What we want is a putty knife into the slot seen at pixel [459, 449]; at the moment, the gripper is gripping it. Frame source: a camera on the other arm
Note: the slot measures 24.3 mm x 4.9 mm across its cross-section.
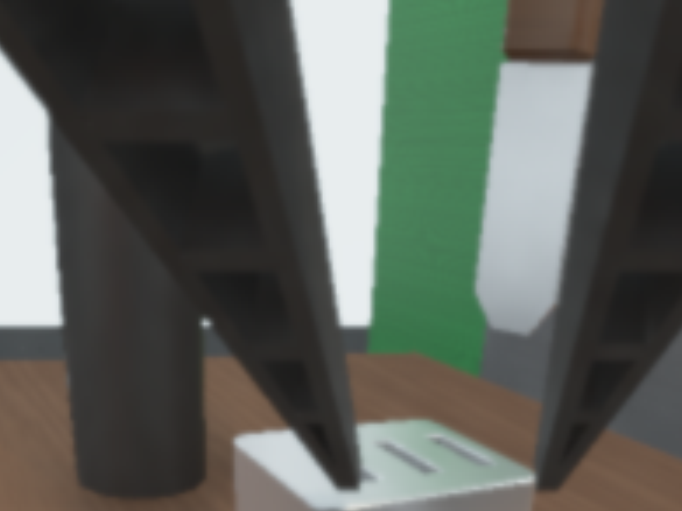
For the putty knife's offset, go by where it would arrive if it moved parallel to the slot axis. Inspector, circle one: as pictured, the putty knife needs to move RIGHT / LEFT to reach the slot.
Left
